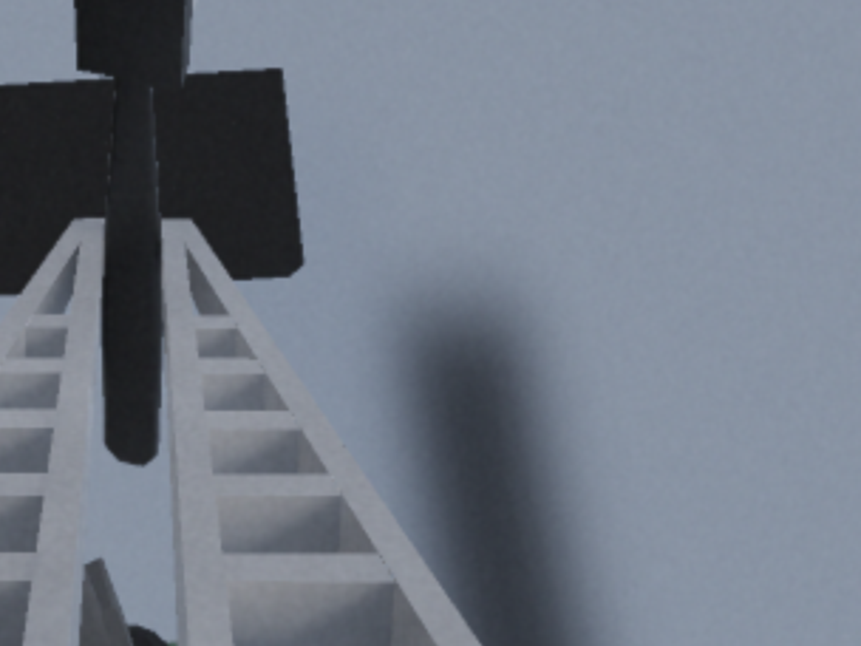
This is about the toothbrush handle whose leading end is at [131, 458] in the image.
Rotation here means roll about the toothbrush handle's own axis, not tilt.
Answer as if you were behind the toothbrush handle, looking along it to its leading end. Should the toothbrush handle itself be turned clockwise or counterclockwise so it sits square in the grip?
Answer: Counterclockwise
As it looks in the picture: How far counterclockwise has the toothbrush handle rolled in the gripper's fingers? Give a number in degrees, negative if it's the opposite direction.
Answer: -14
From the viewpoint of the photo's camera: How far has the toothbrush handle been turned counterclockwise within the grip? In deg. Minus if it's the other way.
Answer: -14
